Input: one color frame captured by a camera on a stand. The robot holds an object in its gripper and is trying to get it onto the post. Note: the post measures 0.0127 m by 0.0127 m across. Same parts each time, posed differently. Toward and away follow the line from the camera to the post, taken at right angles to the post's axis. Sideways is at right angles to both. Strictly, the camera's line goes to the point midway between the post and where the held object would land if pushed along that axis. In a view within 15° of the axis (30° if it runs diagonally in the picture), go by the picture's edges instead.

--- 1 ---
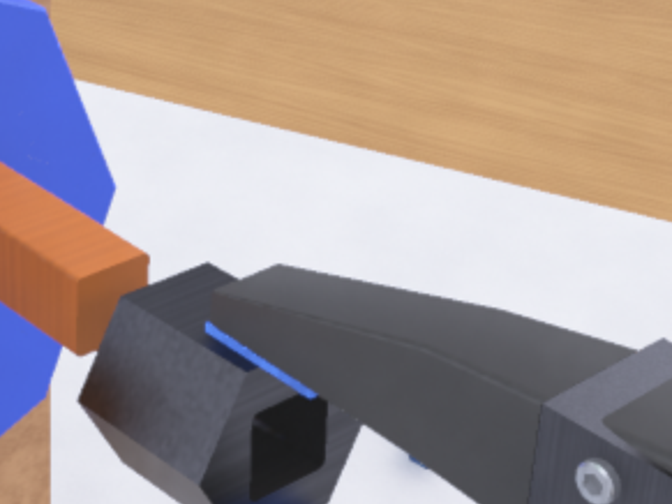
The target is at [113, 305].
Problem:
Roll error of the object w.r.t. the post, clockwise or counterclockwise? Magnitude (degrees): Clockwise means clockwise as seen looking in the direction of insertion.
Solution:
0°

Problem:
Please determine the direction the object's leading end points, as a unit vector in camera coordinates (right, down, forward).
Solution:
[-0.65, -0.31, 0.69]

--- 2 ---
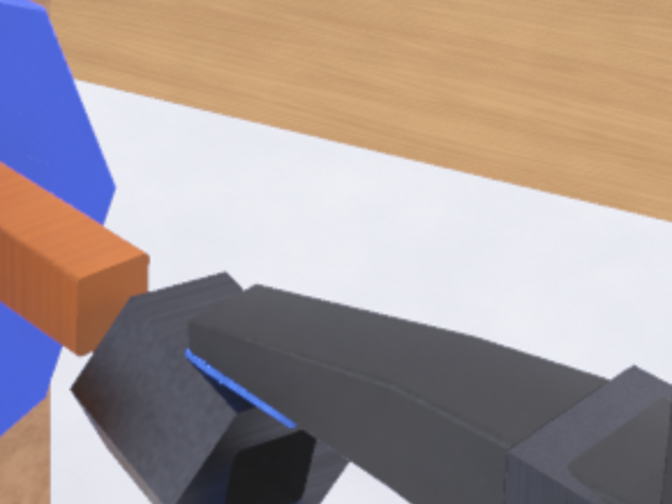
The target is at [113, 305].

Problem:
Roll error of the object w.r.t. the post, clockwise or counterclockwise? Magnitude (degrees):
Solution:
clockwise, 2°

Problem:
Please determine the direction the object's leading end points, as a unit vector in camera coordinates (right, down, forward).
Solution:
[-0.55, -0.50, 0.67]

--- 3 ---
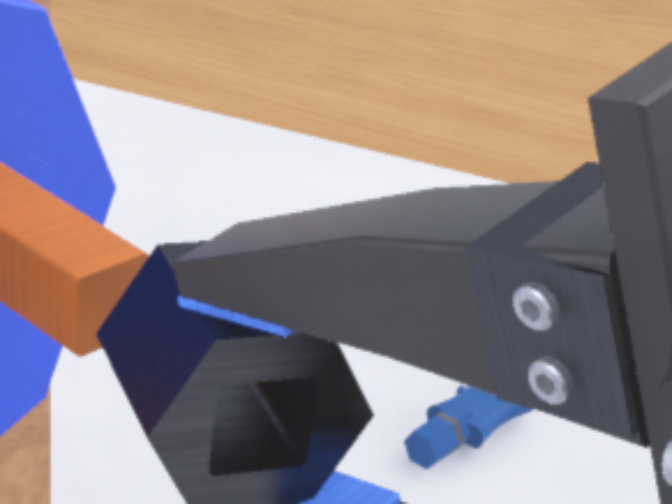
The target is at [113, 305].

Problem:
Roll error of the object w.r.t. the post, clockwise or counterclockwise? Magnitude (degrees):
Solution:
clockwise, 4°

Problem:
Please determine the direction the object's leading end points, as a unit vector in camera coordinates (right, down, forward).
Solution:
[-0.31, -0.41, 0.86]

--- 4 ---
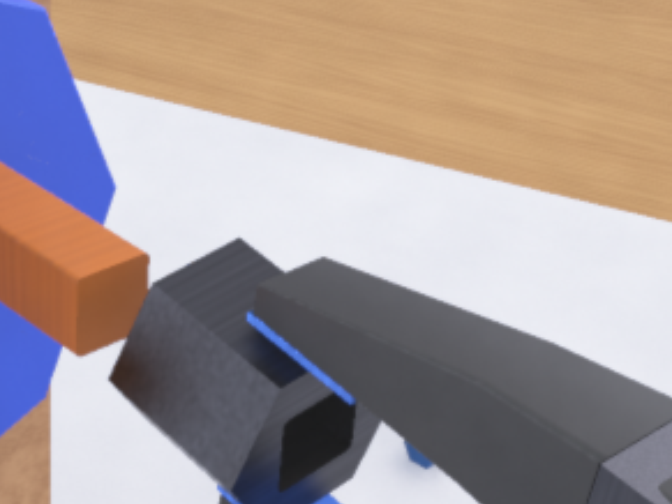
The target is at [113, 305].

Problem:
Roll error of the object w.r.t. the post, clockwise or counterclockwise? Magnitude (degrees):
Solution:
counterclockwise, 8°

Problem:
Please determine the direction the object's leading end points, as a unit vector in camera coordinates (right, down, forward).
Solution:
[-0.65, -0.47, 0.60]

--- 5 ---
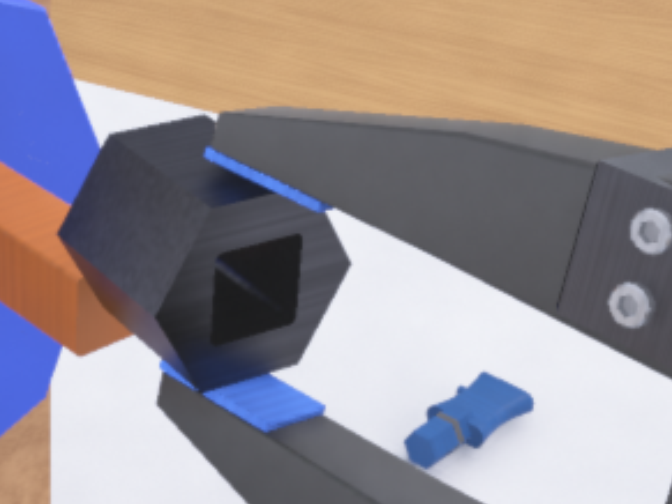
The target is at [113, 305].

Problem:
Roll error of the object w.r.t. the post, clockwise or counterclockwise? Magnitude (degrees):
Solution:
clockwise, 2°

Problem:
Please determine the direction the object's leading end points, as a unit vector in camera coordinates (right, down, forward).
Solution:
[-0.55, -0.36, 0.76]

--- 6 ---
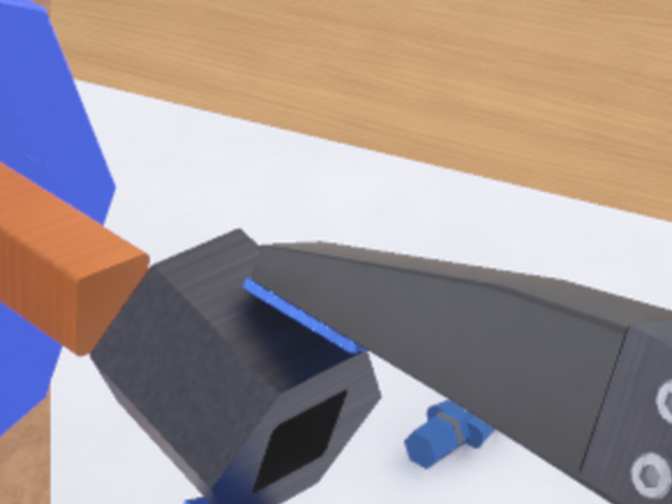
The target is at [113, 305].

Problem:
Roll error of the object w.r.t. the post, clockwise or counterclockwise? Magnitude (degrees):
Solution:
counterclockwise, 2°

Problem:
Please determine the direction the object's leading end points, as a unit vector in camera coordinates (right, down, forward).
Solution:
[-0.63, -0.58, 0.51]

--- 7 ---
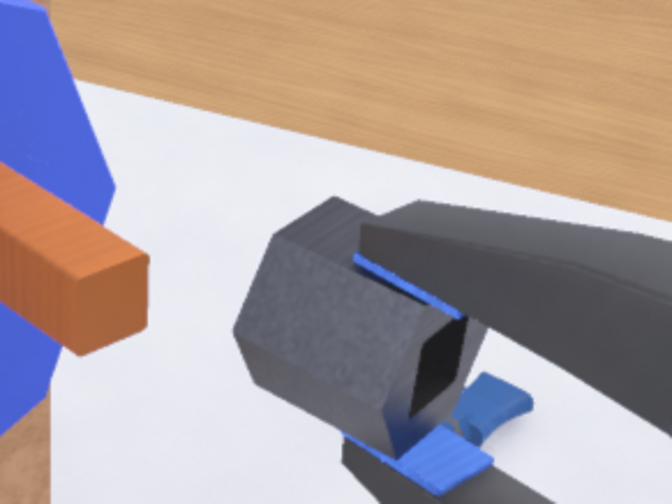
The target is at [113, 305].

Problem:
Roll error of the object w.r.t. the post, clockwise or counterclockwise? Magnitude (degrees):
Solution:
0°

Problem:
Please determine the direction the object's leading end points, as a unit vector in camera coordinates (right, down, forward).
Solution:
[-0.79, -0.36, 0.50]
